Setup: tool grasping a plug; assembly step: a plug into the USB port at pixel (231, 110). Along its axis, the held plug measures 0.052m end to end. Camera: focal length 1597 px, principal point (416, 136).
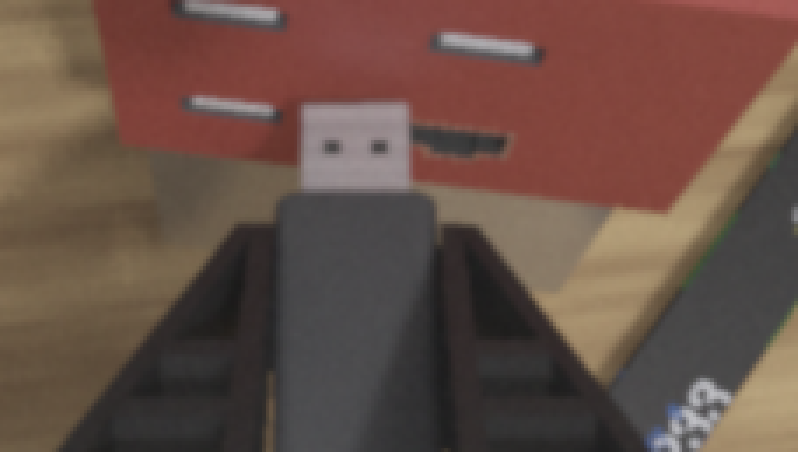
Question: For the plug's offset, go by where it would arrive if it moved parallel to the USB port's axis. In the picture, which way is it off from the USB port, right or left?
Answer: right
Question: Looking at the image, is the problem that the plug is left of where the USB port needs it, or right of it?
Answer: It's right of it.
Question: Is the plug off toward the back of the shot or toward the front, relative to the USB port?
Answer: Toward the front
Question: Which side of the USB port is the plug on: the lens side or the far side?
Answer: the lens side
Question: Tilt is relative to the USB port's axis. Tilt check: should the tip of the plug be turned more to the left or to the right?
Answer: right
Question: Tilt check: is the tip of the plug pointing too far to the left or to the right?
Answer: left
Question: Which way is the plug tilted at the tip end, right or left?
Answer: Left
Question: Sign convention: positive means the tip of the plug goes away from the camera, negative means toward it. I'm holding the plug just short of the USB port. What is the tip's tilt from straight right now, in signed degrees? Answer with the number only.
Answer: 6.4
